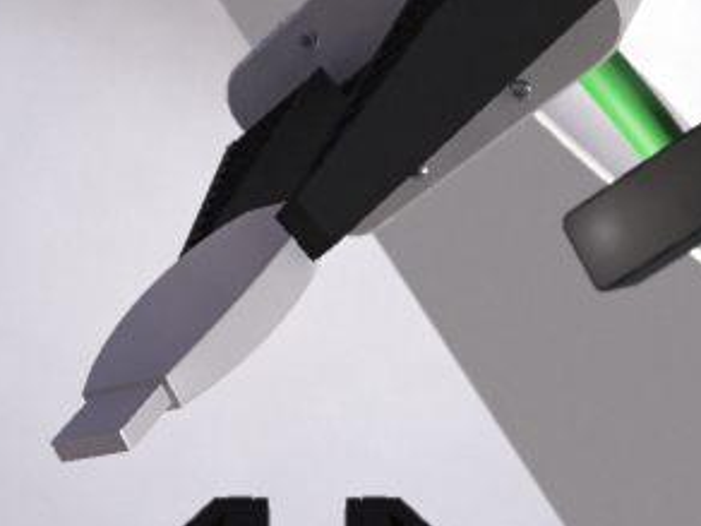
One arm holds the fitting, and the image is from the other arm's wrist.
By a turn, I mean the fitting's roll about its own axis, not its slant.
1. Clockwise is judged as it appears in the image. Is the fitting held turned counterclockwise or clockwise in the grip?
clockwise

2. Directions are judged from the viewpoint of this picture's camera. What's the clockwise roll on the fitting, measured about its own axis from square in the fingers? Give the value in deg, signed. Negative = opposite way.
19
